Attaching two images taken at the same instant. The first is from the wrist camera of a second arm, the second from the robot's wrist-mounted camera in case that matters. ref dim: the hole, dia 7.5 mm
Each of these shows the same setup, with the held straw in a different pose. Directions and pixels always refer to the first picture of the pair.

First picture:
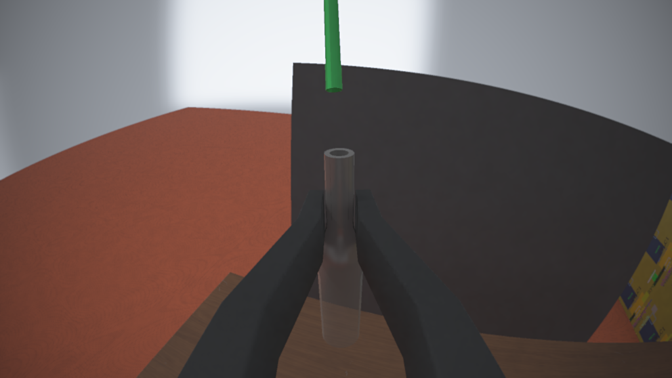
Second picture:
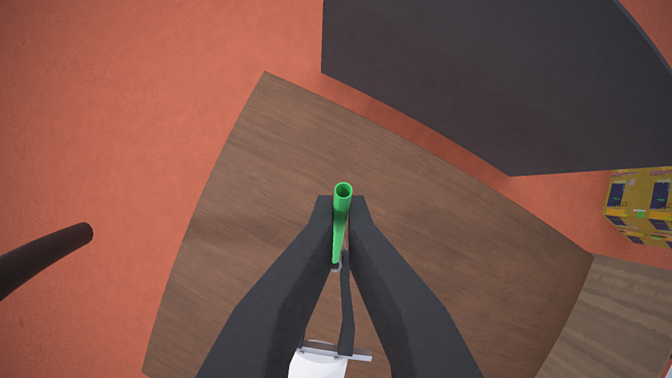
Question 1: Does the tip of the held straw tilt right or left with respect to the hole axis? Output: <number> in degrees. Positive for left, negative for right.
-1
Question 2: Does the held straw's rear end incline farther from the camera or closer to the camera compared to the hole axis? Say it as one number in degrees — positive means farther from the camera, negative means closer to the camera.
24
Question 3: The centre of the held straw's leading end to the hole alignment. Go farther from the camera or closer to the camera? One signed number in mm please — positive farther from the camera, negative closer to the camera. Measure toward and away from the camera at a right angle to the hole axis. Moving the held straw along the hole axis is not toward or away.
-10.8
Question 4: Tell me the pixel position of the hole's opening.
(339, 152)

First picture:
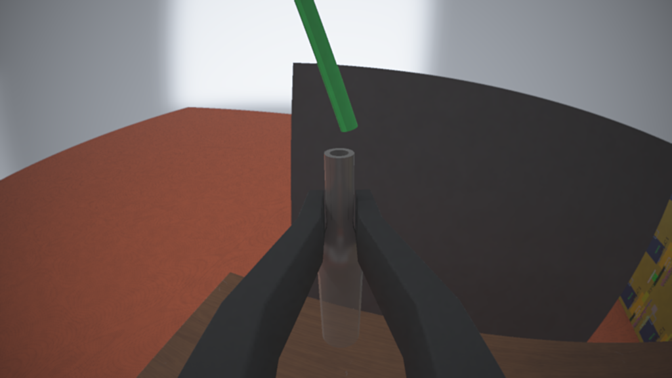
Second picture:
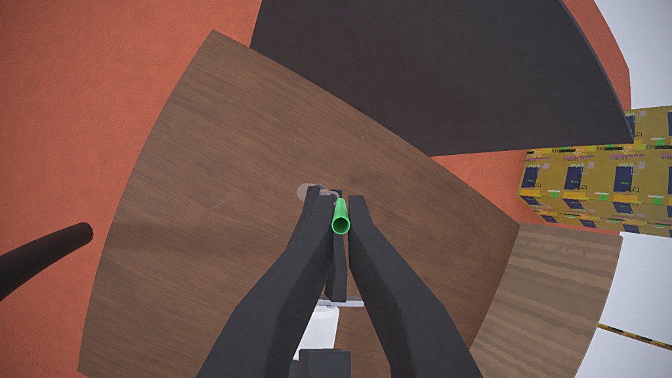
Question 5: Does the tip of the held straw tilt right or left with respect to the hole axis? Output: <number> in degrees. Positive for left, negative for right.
-18
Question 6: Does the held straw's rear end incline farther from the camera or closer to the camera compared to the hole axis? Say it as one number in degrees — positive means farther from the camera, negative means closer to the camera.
-3
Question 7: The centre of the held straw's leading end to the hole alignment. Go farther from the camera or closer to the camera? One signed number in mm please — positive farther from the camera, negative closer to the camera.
1.8
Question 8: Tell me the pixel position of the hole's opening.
(339, 152)

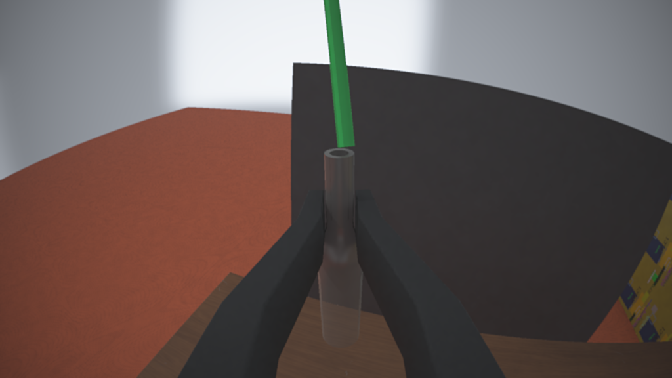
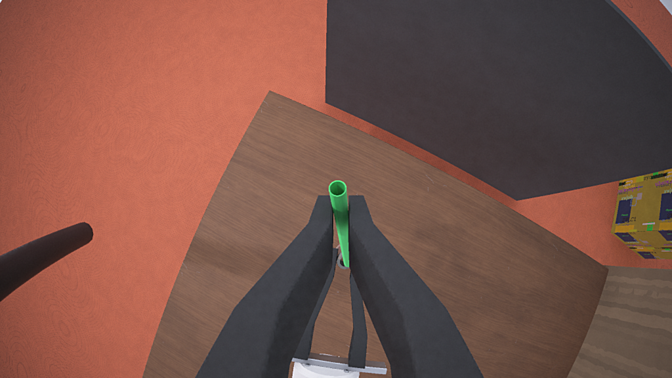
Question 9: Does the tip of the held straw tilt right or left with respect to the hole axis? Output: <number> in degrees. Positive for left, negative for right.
-5
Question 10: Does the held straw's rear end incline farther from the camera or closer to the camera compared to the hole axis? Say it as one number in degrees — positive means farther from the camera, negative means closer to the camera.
18
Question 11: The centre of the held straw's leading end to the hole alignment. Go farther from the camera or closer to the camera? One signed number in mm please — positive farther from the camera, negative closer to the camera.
0.2
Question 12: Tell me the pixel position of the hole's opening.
(339, 152)

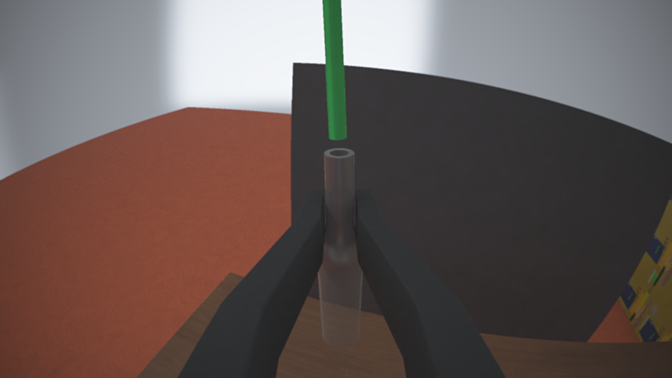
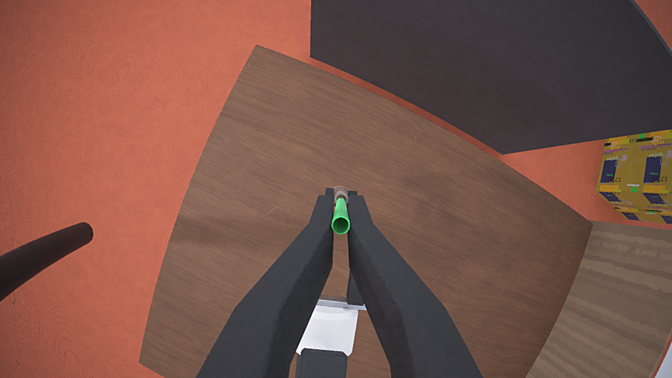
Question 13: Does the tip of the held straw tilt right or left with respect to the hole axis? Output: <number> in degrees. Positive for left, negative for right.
-2
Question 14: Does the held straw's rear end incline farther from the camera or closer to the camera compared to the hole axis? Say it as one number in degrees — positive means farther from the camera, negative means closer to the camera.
-1
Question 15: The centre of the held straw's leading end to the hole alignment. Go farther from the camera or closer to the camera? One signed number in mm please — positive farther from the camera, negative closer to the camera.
2.1
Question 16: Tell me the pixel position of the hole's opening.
(339, 152)

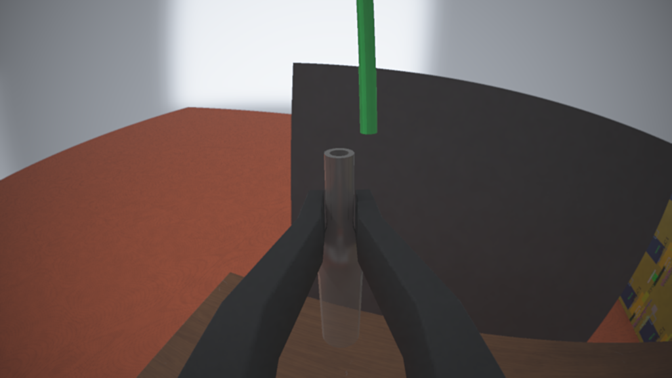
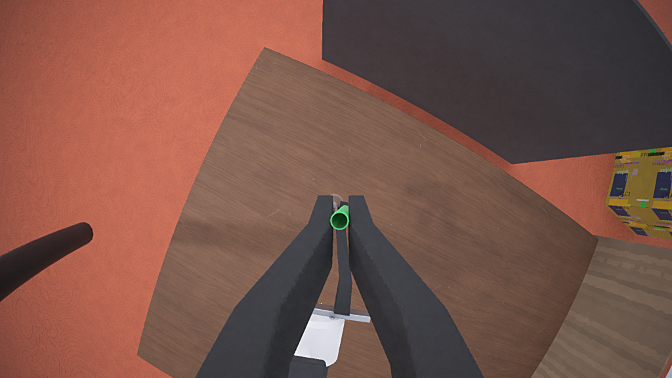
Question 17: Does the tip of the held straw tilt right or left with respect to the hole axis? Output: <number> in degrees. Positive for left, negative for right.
-2
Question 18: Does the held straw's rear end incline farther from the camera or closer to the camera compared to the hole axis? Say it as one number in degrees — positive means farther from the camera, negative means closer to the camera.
2
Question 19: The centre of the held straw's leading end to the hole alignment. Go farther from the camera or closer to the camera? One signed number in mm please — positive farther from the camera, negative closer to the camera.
-3.7
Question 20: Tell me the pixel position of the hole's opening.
(339, 152)
